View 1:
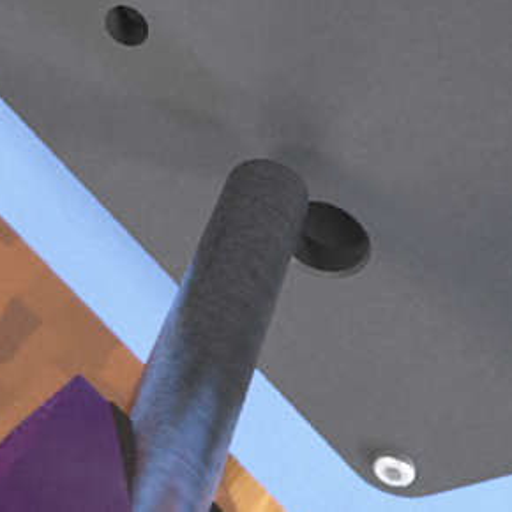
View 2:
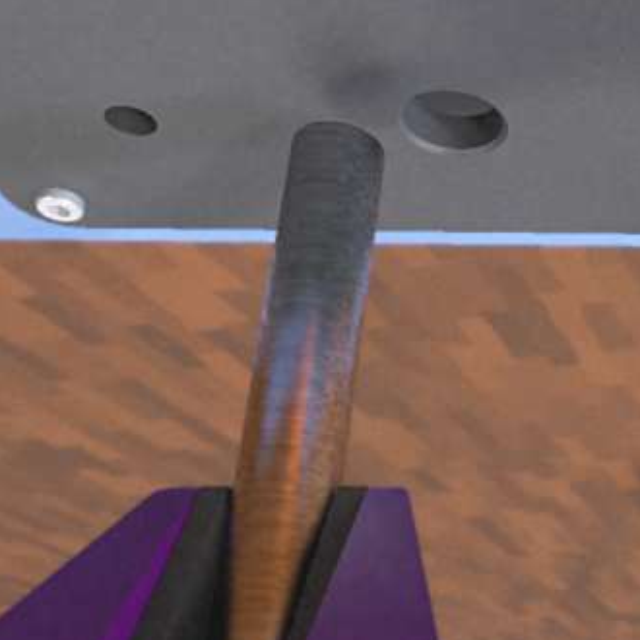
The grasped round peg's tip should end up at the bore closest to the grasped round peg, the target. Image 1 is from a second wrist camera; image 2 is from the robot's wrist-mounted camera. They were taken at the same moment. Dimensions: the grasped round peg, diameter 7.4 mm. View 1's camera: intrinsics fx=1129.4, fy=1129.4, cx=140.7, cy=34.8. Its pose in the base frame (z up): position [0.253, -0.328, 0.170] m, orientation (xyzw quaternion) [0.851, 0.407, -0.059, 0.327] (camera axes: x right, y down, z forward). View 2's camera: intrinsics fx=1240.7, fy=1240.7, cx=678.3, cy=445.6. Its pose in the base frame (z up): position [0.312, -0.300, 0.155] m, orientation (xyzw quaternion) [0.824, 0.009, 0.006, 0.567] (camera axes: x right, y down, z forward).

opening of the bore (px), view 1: [320, 240]
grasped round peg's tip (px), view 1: [266, 194]
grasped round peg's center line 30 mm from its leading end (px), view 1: [163, 465]
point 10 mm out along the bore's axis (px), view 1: [292, 316]
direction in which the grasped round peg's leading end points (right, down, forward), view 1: [0.32, -0.47, 0.83]
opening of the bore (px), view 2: [452, 124]
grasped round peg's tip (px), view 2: [339, 151]
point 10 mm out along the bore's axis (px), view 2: [444, 228]
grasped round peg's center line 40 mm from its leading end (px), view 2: [267, 626]
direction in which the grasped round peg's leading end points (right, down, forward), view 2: [0.00, -0.90, 0.43]
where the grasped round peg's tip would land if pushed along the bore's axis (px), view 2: [344, 105]
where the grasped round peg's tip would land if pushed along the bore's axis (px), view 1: [280, 163]

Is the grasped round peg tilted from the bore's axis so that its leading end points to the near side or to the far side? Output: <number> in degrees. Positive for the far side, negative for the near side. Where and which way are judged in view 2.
4

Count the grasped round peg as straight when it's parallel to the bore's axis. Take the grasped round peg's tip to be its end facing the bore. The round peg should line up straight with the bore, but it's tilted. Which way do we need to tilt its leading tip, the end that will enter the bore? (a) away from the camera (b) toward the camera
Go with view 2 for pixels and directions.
b

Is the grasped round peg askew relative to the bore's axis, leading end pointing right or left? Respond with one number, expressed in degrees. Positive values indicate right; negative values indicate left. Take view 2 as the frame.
1

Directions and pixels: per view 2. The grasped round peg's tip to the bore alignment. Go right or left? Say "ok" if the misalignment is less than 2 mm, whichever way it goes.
right

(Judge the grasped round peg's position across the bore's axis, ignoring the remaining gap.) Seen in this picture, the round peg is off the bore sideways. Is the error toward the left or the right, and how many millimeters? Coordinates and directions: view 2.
Toward the left, 8.9 mm

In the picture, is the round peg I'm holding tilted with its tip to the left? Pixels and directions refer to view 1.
Yes
